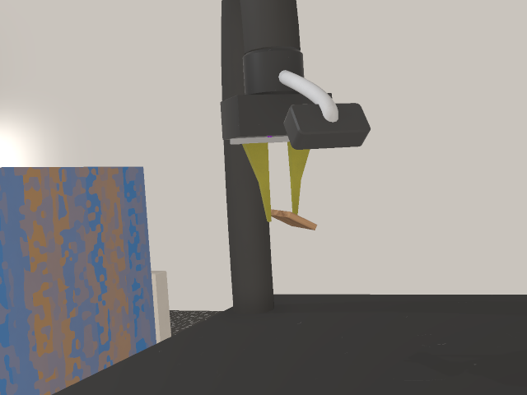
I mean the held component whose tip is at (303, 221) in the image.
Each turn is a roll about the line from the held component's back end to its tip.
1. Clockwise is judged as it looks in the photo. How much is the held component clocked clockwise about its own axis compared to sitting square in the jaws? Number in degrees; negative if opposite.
29

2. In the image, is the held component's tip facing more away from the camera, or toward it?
Toward

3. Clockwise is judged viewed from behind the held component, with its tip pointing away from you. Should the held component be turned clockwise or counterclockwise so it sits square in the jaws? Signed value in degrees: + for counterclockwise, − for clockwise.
-29
